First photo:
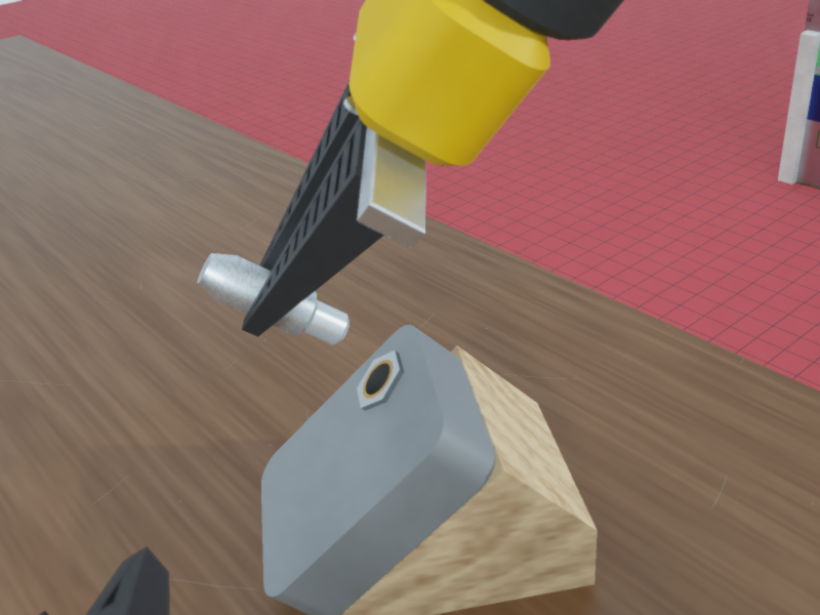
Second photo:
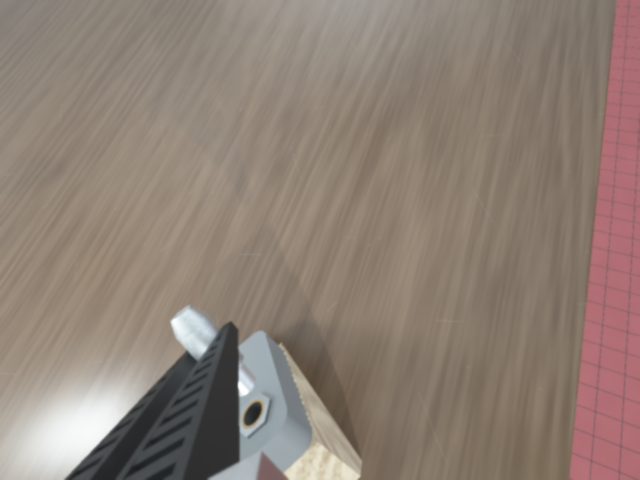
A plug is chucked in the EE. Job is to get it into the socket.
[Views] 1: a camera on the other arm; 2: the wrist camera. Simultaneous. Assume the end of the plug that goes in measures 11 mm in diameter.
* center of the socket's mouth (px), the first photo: (377, 378)
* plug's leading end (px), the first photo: (343, 331)
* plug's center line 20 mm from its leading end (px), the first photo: (288, 305)
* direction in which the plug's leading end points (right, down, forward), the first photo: [0.85, 0.40, 0.35]
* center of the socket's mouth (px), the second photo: (252, 413)
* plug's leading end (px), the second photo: (248, 388)
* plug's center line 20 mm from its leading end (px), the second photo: (221, 358)
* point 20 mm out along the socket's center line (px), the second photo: (225, 393)
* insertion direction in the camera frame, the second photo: [0.54, 0.73, 0.42]
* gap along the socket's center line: 16 mm
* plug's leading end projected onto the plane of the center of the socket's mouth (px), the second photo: (269, 404)
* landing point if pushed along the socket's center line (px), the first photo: (380, 355)

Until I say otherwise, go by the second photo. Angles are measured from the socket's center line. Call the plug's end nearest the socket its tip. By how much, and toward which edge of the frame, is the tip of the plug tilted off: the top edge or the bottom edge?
8° toward the bottom edge

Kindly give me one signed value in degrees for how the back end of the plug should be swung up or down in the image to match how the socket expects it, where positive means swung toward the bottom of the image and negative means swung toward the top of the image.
+8°

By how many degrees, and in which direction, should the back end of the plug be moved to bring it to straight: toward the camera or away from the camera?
9°, toward the camera

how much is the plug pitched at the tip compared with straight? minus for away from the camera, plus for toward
+9°

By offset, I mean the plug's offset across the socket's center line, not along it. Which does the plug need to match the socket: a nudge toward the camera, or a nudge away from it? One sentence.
It needs a nudge away from the camera.

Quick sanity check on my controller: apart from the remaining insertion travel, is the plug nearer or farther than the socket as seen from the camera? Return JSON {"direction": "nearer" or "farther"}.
{"direction": "nearer"}
